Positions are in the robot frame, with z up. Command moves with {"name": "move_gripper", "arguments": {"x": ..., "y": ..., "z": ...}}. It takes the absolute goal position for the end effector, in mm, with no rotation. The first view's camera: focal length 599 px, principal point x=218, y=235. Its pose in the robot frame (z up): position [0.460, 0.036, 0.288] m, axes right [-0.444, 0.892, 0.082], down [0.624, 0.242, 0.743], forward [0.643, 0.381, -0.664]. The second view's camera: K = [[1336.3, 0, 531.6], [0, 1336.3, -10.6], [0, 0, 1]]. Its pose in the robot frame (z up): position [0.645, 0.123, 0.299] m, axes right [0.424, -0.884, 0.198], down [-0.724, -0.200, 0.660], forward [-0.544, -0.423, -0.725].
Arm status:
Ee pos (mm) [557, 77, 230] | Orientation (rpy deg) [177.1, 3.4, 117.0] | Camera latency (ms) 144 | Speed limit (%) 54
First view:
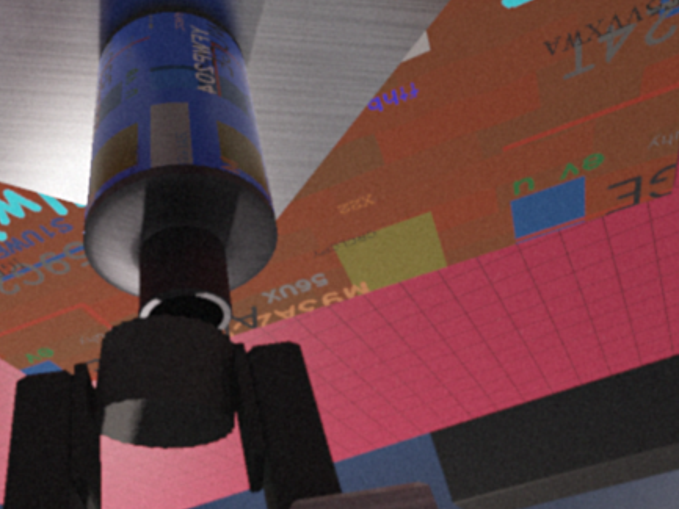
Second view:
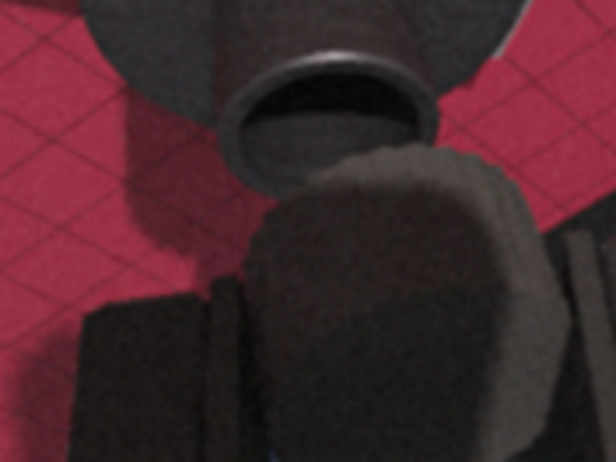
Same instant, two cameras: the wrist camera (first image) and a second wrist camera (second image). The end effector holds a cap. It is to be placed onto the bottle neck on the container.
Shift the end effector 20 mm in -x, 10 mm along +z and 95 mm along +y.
{"name": "move_gripper", "arguments": {"x": 537, "y": 172, "z": 240}}
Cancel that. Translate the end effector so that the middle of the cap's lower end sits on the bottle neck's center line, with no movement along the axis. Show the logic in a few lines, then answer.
Now at [557, 77, 230]
Move by [3, 6, 0]
x: 557 + 3 = 560
y: 77 + 6 = 83
z: 230 + 0 = 230
Answer: {"name": "move_gripper", "arguments": {"x": 560, "y": 83, "z": 230}}
